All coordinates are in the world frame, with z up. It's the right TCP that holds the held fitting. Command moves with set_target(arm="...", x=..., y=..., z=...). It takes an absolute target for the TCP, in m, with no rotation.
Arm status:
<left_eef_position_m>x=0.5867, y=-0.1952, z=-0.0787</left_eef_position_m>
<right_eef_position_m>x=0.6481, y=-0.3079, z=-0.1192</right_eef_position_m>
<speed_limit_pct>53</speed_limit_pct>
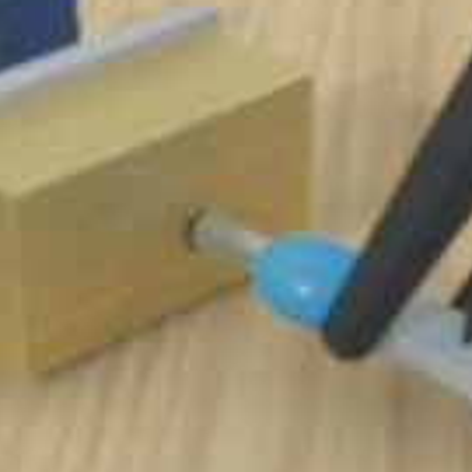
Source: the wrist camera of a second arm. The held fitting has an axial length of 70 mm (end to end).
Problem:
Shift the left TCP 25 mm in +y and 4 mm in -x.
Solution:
set_target(arm="left", x=0.5827, y=-0.1702, z=-0.0787)
